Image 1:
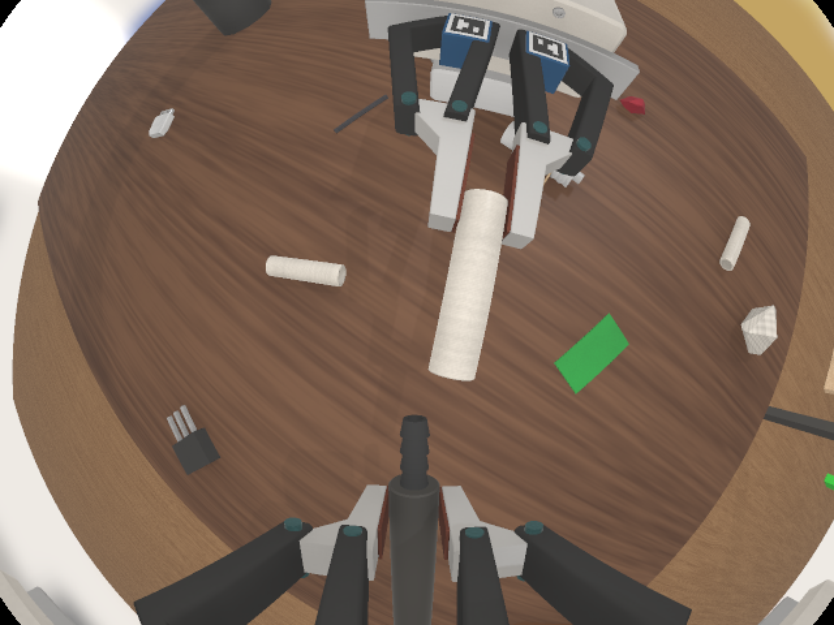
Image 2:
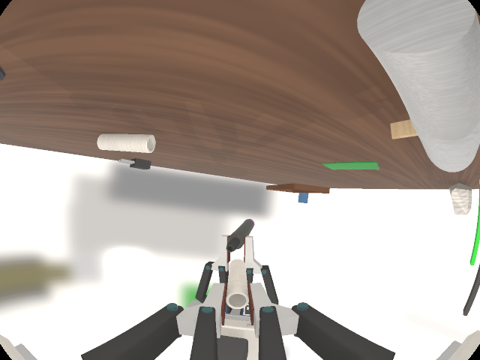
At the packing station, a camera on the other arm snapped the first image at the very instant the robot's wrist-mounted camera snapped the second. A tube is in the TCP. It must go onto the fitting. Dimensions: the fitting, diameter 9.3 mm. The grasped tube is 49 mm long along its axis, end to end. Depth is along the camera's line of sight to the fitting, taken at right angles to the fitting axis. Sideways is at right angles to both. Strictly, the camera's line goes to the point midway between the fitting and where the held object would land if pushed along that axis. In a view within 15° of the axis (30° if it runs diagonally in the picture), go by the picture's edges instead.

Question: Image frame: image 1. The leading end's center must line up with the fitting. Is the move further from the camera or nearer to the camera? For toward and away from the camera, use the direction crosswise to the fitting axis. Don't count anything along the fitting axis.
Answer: further
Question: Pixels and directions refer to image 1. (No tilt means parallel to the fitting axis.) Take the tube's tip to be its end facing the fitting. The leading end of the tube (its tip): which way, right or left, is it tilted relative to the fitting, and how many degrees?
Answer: Left, 11°
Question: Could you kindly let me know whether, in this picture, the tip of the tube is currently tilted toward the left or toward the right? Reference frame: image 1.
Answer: The tip is tilted toward the left.
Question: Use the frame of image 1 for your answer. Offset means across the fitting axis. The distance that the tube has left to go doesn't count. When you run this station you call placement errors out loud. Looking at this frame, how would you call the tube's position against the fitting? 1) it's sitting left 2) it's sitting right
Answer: 2
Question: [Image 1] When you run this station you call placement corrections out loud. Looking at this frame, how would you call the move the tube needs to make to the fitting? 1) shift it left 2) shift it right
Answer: 1
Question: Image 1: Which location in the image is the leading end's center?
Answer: (451, 374)
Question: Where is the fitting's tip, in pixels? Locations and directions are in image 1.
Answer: (415, 418)
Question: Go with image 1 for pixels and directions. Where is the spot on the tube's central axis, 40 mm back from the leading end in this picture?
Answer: (480, 228)
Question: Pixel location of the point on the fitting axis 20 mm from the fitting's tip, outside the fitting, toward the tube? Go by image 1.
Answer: (415, 353)
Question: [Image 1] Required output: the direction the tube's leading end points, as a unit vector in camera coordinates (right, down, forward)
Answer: [-0.20, 0.98, 0.01]
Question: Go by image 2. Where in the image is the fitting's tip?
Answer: (230, 248)
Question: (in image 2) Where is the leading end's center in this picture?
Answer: (237, 265)
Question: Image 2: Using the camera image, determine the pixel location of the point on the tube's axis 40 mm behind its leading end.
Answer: (237, 292)
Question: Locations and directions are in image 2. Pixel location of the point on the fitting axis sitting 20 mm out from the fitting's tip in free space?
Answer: (224, 255)
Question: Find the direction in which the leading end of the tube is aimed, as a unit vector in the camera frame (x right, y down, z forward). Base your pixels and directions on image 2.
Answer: [-0.01, 0.04, 1.00]
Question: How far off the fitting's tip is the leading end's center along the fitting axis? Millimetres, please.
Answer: 15.6 mm
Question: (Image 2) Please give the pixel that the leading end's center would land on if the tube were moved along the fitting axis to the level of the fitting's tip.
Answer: (240, 259)
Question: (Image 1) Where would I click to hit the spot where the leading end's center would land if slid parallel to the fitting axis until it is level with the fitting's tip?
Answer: (449, 429)
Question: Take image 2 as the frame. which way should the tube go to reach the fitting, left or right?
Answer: left
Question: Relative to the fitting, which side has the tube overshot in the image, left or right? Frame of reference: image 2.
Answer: Right
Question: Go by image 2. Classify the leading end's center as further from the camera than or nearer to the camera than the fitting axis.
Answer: further
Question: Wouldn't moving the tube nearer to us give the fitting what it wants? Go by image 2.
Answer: Yes
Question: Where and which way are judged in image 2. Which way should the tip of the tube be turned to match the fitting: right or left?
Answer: Right
